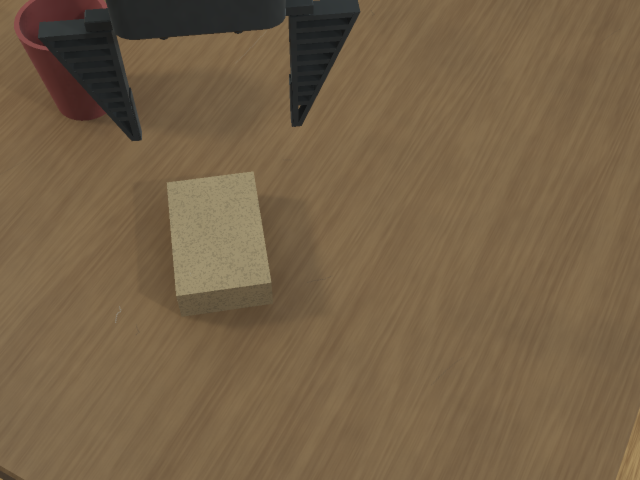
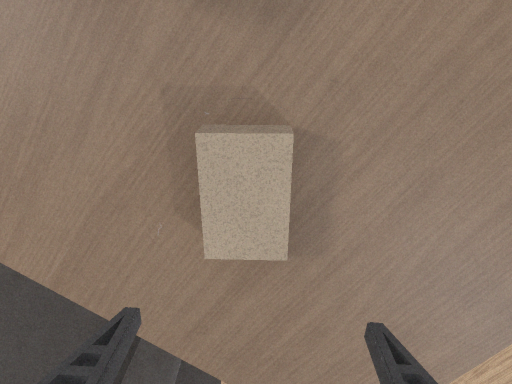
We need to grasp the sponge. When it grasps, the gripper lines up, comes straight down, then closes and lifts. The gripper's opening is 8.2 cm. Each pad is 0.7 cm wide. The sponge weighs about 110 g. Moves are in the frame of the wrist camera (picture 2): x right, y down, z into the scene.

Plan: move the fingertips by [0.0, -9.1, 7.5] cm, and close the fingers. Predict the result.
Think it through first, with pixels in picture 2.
Open fingertips: [186, 116] and [321, 123]
Their height above the table: 1.7 cm
Way in: clear.
Between the pads: nothing. They close 0.2 cm to the side of it.
Answer: The fingers miss it, and close on air.

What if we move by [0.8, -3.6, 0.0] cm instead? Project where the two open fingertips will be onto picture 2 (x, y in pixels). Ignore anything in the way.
[161, 217] and [386, 230]

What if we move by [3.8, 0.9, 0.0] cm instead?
[244, 339] and [470, 353]
